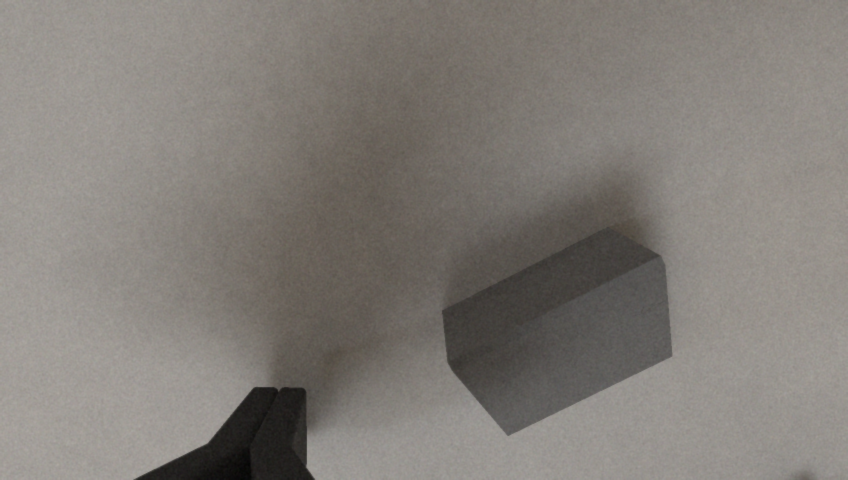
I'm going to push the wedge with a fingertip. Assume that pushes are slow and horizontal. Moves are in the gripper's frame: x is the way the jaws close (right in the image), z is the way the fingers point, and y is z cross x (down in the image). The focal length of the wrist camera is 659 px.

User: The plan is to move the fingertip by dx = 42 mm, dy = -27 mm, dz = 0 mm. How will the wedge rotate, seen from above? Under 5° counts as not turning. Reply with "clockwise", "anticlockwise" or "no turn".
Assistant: clockwise

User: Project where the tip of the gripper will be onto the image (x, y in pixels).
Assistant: (459, 320)

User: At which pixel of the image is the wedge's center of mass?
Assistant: (557, 329)

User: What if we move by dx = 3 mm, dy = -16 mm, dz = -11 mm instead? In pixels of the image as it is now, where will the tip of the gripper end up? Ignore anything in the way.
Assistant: (280, 379)

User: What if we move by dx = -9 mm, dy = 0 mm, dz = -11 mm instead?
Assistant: (227, 449)
